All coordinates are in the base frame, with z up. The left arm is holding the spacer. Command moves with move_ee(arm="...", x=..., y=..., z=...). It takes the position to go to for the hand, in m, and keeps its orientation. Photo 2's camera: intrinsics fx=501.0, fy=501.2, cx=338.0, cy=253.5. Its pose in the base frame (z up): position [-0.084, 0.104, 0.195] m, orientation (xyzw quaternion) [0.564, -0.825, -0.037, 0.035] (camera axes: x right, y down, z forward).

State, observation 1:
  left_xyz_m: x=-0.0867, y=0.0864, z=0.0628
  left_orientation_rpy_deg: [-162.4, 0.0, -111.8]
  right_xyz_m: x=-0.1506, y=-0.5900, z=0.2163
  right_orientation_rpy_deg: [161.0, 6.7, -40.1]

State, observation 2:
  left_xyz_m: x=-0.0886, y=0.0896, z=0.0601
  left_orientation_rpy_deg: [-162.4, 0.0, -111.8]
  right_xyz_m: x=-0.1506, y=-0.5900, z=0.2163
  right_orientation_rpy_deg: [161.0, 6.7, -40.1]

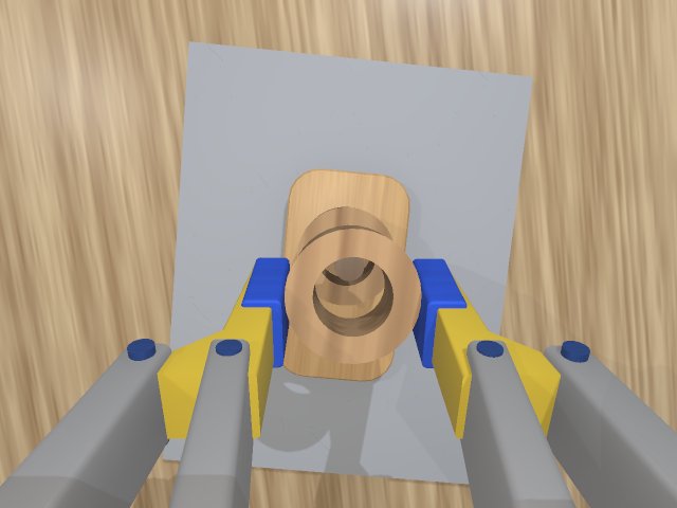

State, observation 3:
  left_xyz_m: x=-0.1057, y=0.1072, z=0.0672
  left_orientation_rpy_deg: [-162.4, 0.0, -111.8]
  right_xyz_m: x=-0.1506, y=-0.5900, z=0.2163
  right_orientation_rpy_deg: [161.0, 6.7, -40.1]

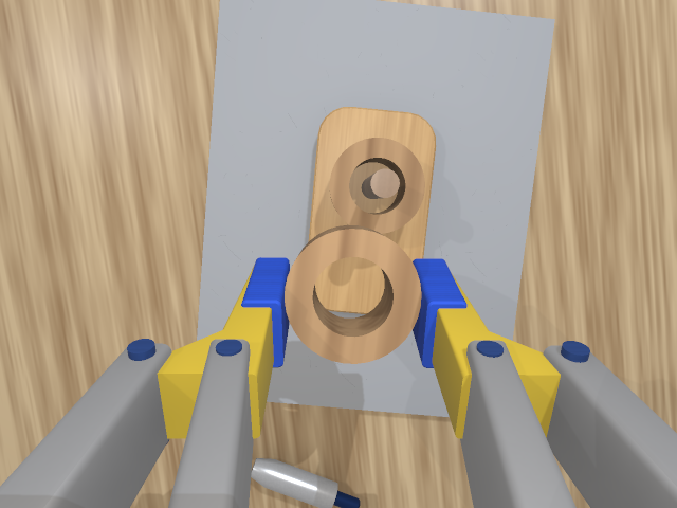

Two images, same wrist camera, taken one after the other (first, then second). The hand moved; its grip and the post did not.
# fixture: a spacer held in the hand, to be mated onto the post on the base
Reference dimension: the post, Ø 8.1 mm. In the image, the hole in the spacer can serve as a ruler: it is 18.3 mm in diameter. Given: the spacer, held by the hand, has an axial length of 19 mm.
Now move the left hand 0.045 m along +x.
move_ee(arm="left", x=-0.0607, y=0.1072, z=0.0672)
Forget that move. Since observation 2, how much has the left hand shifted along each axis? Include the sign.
x=-0.0171, y=0.0176, z=0.0071
